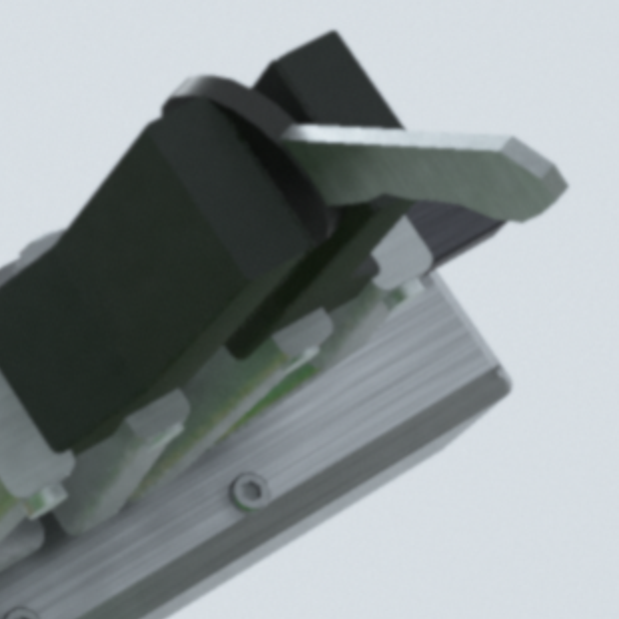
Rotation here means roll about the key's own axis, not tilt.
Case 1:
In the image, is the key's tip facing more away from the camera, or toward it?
toward
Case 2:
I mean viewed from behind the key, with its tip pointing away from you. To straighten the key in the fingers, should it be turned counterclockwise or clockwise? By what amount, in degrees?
counterclockwise, 18°
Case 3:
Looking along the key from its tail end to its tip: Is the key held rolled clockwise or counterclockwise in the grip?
clockwise
